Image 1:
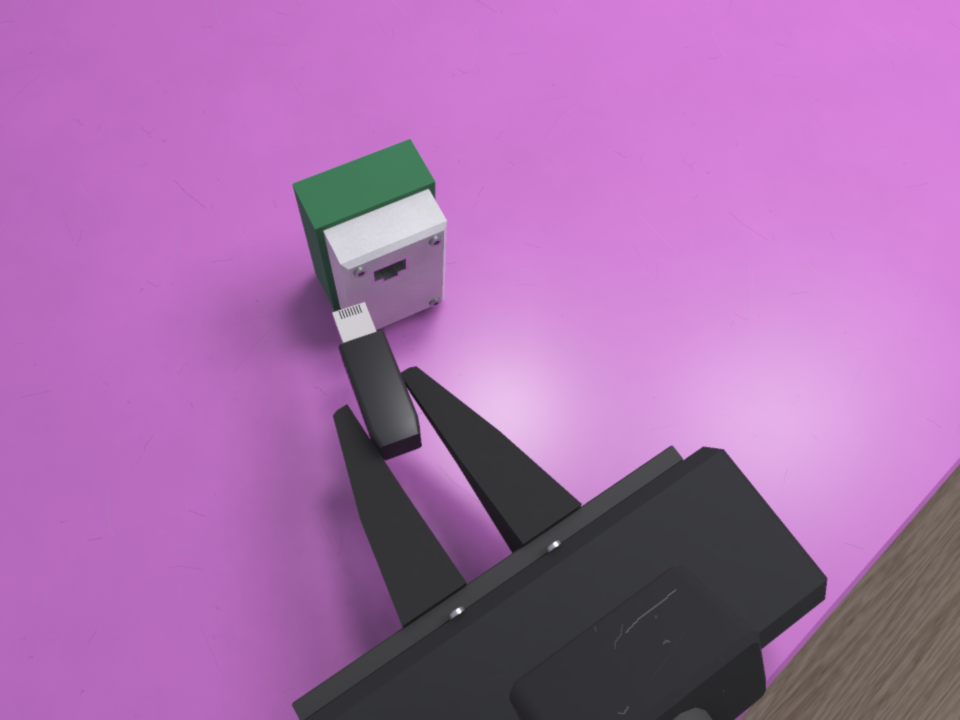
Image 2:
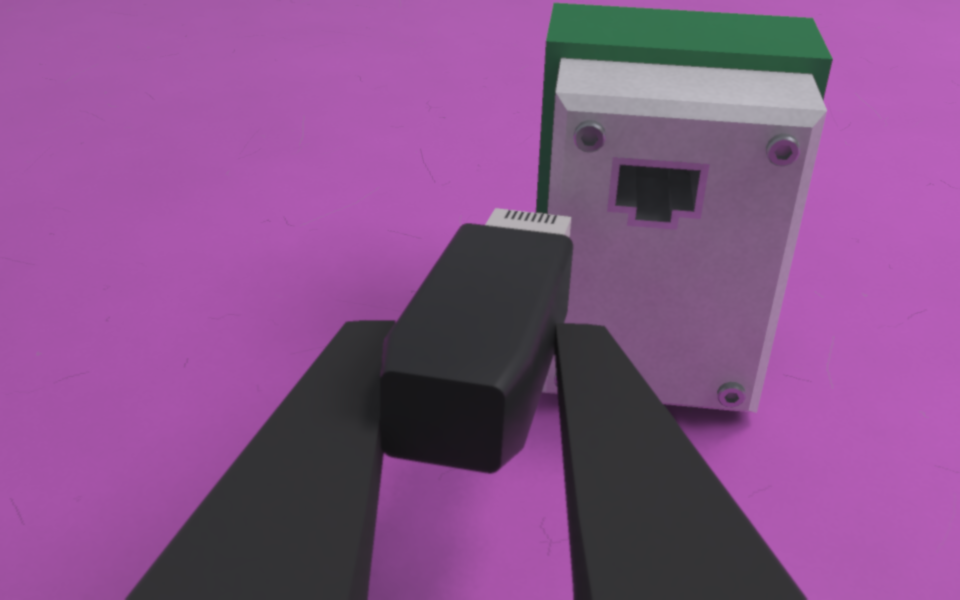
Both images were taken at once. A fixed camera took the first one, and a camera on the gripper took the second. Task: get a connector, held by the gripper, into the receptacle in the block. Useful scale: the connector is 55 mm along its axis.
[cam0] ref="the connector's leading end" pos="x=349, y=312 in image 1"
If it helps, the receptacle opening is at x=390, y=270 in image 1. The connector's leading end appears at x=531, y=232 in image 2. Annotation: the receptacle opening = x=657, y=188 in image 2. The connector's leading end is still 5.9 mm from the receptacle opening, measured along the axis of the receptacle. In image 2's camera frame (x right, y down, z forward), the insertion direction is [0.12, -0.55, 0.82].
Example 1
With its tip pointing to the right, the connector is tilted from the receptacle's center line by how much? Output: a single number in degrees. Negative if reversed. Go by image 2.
5.4
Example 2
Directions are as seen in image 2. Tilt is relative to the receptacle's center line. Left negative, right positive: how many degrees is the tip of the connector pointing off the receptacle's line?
5.4°
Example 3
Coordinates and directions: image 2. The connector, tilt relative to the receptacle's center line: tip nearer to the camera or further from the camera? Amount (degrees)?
8.6° further
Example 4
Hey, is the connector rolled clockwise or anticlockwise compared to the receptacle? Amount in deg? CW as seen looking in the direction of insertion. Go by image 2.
0.3° anticlockwise
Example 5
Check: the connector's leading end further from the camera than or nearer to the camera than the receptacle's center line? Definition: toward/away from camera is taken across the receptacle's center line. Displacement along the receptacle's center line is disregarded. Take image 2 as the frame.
Further
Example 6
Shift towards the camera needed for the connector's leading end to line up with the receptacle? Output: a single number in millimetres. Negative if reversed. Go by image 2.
5.4
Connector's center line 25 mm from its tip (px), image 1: x=372, y=370
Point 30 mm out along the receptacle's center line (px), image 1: x=427, y=341
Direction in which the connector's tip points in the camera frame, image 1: [-0.36, -0.79, 0.49]
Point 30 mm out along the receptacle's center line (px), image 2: x=663, y=296
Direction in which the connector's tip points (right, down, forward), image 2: [0.22, -0.42, 0.88]
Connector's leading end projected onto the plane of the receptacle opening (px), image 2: x=534, y=213
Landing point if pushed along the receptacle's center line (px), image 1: x=343, y=298
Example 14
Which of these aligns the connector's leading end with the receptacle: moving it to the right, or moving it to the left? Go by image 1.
Right
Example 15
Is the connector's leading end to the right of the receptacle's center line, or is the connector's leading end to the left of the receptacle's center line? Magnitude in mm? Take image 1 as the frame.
19.0 mm left
